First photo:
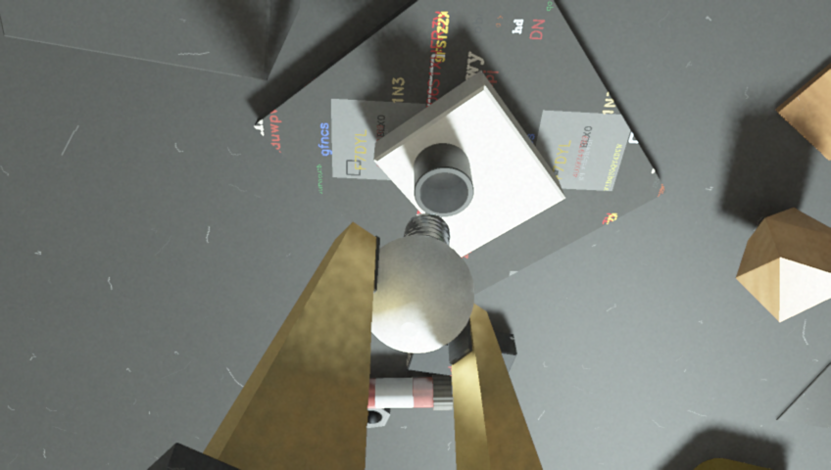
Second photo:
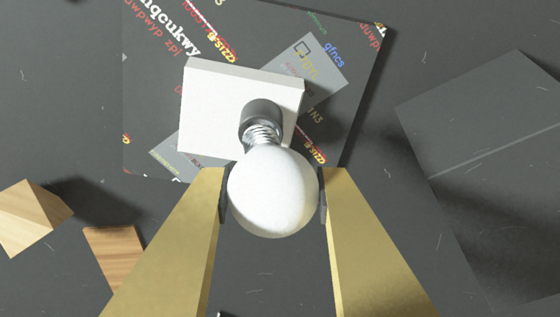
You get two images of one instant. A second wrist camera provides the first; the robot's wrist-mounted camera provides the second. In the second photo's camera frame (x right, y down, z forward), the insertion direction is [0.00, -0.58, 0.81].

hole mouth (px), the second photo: (260, 135)
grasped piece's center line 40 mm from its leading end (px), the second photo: (277, 209)
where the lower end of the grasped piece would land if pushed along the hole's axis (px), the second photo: (261, 120)
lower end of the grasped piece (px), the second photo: (260, 138)
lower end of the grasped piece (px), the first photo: (428, 232)
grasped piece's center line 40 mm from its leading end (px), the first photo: (412, 314)
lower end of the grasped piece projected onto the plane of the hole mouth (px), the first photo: (427, 206)
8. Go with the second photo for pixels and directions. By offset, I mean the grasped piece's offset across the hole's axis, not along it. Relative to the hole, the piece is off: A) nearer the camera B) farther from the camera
A
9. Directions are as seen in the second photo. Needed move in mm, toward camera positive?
-7 mm
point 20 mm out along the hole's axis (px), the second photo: (258, 163)
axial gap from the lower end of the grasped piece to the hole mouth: 13 mm
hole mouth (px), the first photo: (444, 193)
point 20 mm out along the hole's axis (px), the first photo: (447, 232)
